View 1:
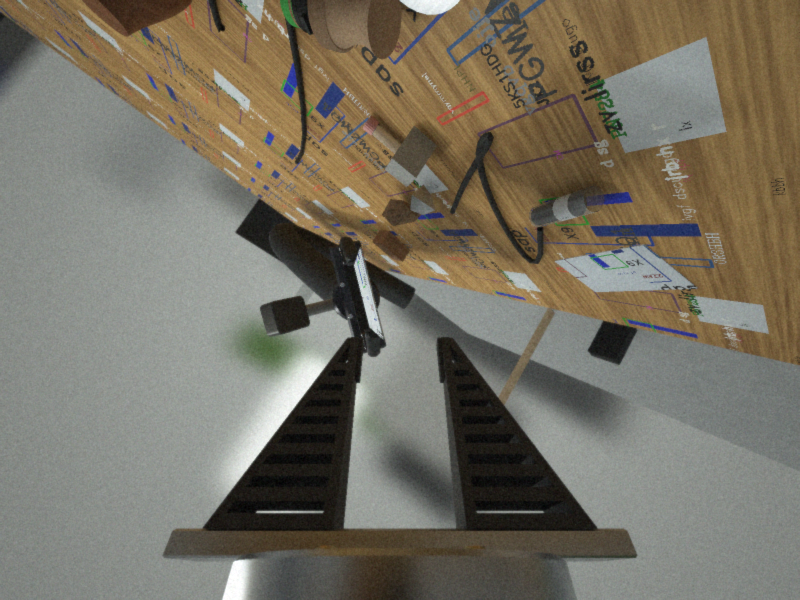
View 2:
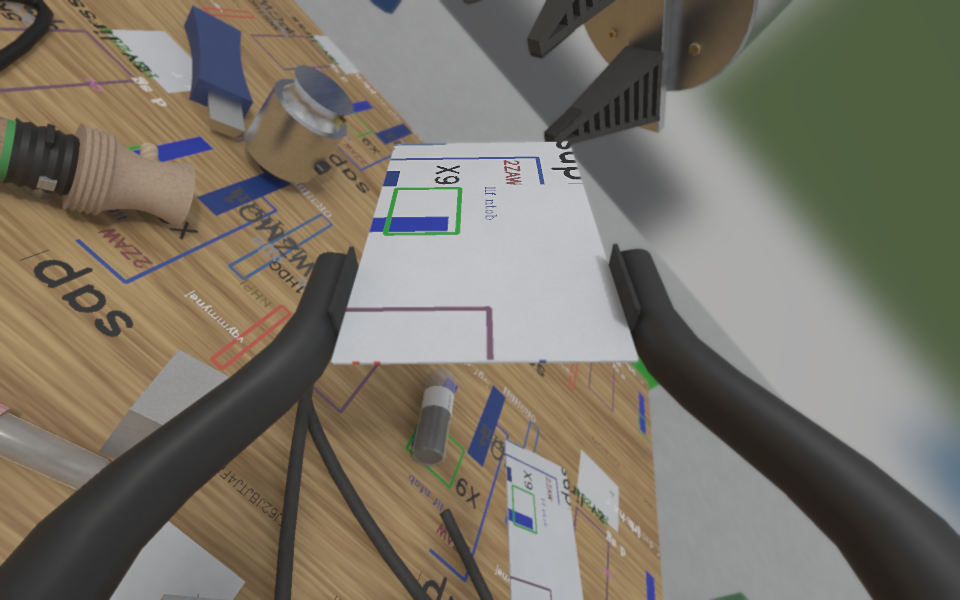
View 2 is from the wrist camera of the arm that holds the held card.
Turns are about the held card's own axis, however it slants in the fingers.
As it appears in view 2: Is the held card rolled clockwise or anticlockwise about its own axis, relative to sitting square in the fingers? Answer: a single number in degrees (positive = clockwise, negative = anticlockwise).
0
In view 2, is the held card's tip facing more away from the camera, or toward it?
away
